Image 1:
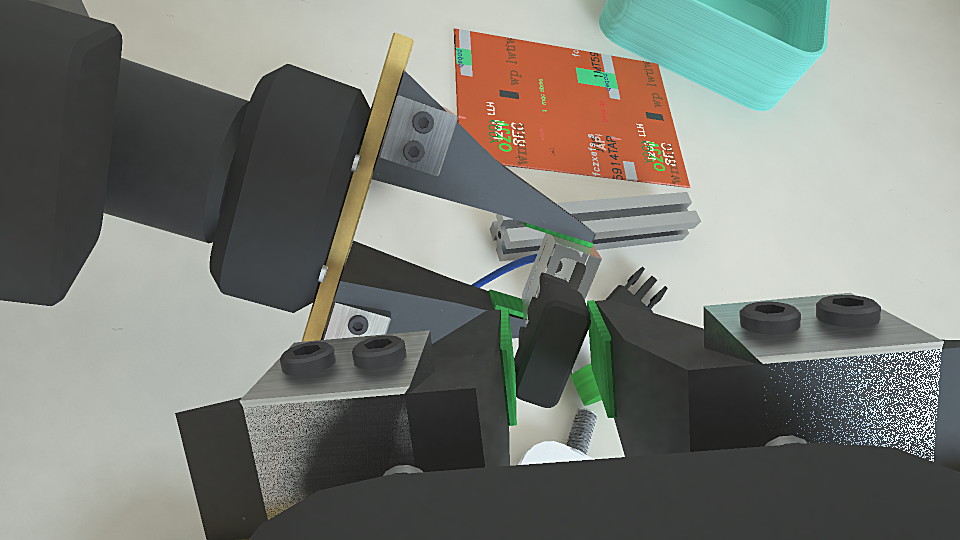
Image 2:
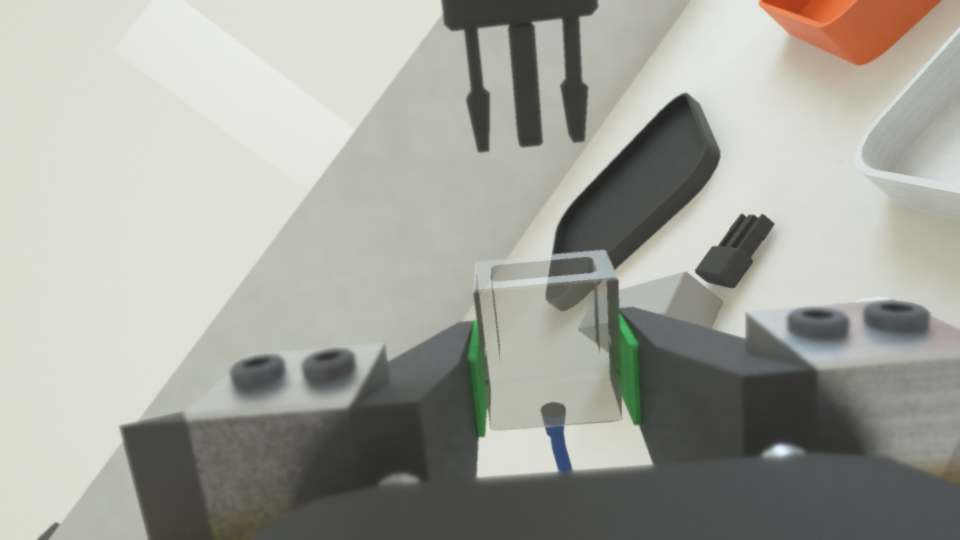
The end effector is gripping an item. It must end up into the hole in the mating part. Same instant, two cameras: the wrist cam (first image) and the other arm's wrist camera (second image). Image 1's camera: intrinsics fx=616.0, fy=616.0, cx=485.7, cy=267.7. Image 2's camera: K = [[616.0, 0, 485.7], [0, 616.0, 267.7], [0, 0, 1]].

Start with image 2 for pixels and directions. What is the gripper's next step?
Move the item 8 mm farther from the camera. Then push it straight in.
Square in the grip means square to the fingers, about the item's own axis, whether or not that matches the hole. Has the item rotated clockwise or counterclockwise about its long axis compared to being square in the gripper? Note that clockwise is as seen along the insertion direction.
clockwise
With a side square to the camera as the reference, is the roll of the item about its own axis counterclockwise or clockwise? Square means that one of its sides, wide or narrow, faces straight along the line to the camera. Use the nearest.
counterclockwise
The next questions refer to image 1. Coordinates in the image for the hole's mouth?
(562, 291)
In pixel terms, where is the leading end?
(543, 307)
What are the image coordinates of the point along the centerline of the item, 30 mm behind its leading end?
(550, 349)
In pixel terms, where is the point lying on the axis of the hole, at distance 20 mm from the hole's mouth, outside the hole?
(568, 312)
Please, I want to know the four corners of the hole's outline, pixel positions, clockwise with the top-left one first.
(562, 256), (587, 265), (563, 326), (537, 317)
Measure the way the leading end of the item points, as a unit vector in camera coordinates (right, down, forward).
[0.04, -0.24, 0.97]
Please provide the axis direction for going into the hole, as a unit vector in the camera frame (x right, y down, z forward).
[0.04, -0.24, 0.97]
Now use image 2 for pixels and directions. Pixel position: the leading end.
(529, 142)
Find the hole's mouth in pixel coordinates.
(542, 268)
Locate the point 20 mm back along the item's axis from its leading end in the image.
(519, 15)
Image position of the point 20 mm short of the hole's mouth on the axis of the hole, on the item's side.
(534, 169)
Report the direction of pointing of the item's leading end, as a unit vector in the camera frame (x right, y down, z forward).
[0.11, 0.92, 0.38]
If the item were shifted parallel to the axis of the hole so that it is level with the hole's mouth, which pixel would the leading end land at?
(541, 286)
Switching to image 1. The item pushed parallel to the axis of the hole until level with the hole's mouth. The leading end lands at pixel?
(538, 280)
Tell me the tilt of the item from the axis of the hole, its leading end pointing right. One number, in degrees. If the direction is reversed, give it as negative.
0.0
